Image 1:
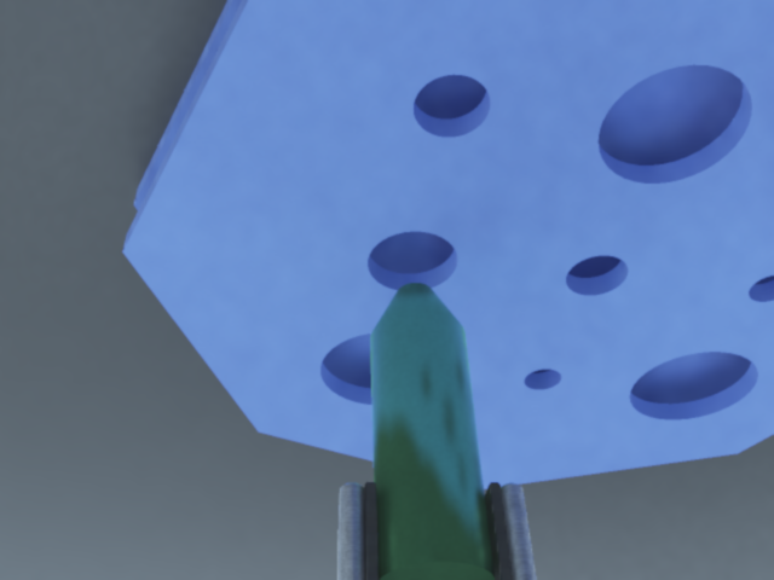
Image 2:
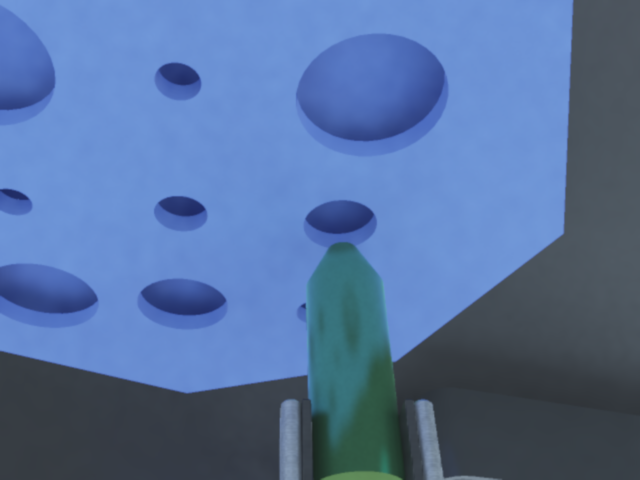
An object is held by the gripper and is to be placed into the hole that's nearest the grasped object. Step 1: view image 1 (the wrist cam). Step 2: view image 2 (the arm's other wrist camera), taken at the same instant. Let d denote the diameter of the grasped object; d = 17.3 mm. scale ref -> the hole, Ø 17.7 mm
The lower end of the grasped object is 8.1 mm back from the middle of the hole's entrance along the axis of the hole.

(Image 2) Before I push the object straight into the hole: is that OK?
Yes. It's lined up and straight, so slide it straight in.
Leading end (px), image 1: [414, 294]
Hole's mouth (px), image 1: [412, 262]
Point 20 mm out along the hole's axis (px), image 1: [418, 345]
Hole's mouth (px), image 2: [340, 225]
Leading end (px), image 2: [342, 251]
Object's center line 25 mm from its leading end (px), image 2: [348, 345]
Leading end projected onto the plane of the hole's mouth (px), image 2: [340, 225]
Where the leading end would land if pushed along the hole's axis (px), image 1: [412, 262]
